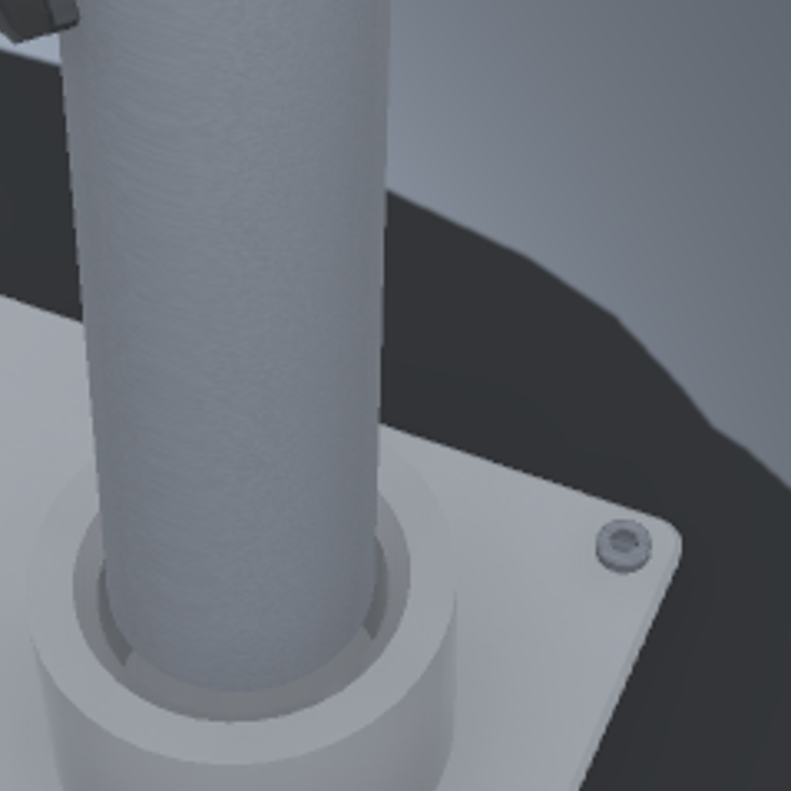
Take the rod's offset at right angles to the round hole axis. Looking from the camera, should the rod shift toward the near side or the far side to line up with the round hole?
Far side
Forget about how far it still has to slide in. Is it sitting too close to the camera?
Yes
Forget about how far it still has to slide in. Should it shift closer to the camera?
No
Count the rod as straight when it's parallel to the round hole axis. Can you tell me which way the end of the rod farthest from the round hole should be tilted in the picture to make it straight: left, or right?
Left
